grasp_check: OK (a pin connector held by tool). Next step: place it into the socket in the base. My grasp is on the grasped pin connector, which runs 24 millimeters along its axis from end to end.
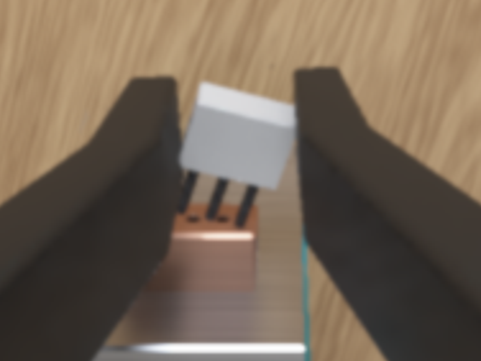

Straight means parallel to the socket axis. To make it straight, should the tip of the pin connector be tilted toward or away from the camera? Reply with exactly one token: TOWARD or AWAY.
TOWARD
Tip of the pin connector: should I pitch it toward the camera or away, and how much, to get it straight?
Toward, 15°
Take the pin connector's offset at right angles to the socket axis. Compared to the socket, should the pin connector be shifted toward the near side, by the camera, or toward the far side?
Toward the far side, 3.6 mm.
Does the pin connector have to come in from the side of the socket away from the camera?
No
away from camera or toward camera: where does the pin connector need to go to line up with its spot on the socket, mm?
away from camera, 3.6 mm
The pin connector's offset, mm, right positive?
2.8 mm
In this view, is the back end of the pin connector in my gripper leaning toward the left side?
No
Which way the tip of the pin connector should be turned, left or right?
It should be turned to the right.
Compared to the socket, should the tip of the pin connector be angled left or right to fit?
Right.
